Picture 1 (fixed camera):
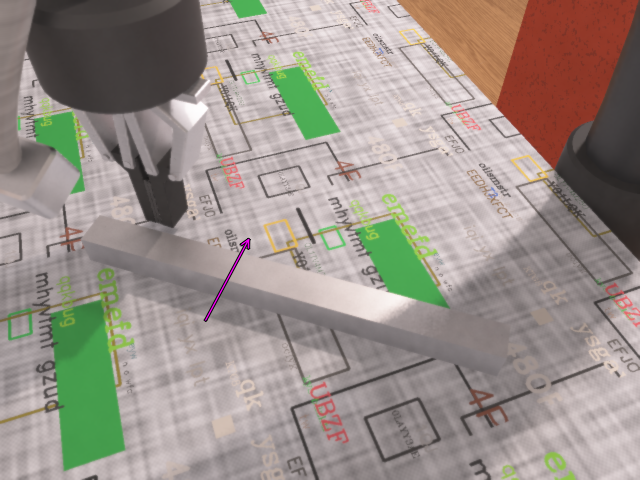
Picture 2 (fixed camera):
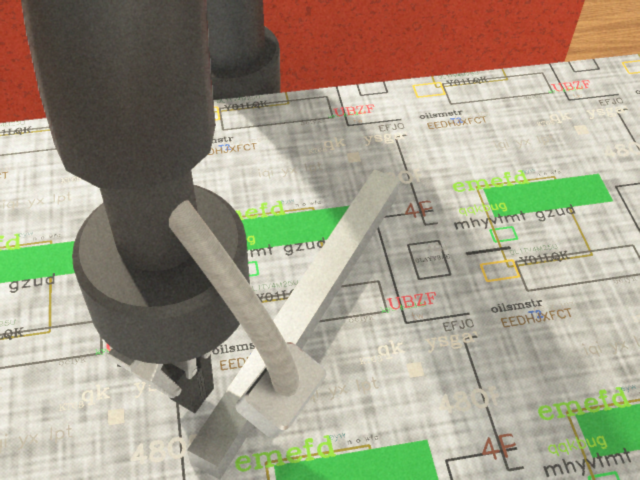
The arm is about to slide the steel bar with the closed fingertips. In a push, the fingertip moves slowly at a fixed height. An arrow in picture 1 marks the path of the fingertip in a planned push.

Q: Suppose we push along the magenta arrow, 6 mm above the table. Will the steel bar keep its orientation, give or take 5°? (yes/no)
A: no
